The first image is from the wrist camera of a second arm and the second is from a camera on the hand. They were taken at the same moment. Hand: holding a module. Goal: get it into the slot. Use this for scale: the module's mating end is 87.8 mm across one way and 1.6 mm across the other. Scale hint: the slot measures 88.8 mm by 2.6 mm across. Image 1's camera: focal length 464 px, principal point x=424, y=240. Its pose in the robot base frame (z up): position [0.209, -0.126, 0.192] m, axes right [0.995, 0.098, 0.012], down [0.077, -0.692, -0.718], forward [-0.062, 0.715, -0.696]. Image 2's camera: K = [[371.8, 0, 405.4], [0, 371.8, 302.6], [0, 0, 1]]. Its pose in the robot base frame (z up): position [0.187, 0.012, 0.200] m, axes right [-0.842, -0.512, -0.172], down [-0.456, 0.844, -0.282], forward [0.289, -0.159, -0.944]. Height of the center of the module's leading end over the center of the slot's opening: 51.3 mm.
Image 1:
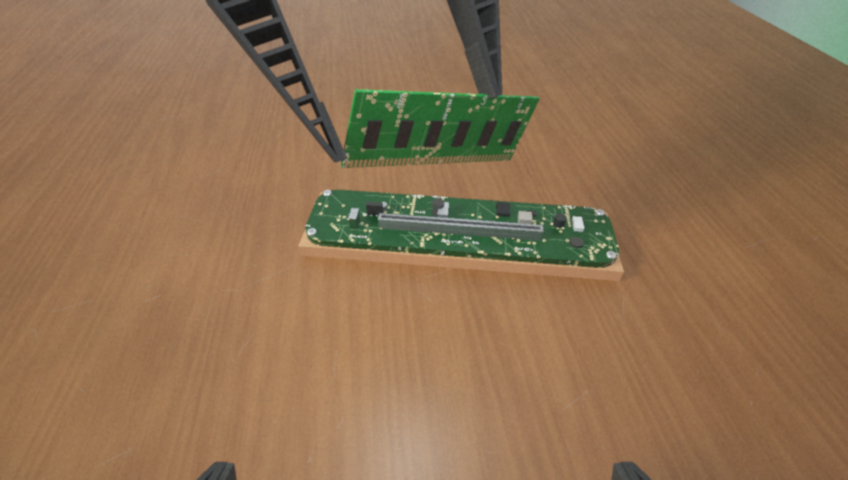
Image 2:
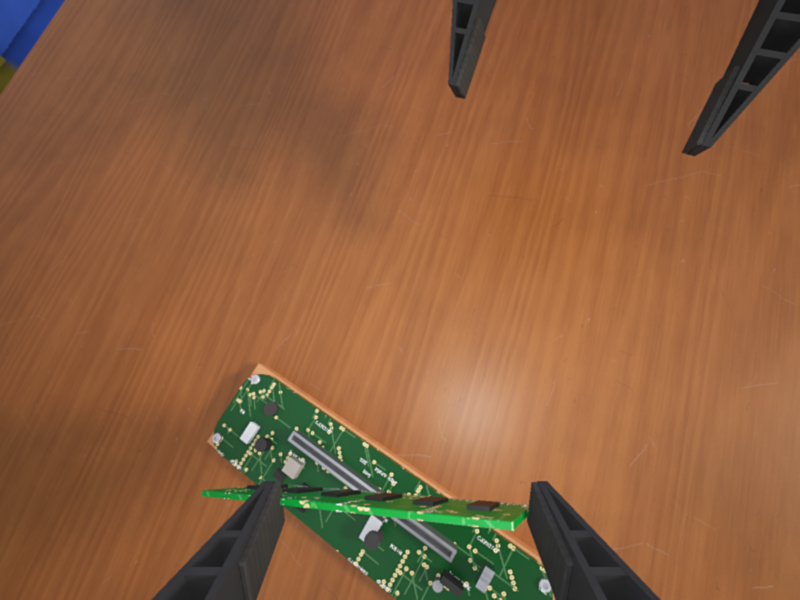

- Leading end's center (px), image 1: x=433, y=163
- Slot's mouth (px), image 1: x=460, y=222
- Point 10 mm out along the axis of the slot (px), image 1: x=461, y=208
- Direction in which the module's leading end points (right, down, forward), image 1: [-0.27, 0.70, 0.66]
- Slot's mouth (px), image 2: x=365, y=491
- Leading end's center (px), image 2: x=389, y=495
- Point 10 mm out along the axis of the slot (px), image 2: x=359, y=496
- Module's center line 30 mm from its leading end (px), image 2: x=338, y=504
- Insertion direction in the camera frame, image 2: [0.17, 0.28, 0.94]
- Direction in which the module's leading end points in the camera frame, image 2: [0.40, 0.36, 0.84]
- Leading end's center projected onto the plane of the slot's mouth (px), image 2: x=414, y=472
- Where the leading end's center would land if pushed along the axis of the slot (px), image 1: x=431, y=243
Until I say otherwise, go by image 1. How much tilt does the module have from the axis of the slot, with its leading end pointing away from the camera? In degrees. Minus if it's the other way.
-2
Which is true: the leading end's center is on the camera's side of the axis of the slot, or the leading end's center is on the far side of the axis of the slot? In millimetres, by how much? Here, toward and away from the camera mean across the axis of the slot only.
Camera's side, 18.6 mm
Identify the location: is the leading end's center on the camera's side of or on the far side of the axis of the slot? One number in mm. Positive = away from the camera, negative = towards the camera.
-18.6
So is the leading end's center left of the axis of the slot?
Yes
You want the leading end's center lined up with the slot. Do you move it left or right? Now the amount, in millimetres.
Right, 15.0 mm
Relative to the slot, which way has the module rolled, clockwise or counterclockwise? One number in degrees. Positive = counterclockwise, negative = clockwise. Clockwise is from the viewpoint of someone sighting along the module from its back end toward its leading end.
31
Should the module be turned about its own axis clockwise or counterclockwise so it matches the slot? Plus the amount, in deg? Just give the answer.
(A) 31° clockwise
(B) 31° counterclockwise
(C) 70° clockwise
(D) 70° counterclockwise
A
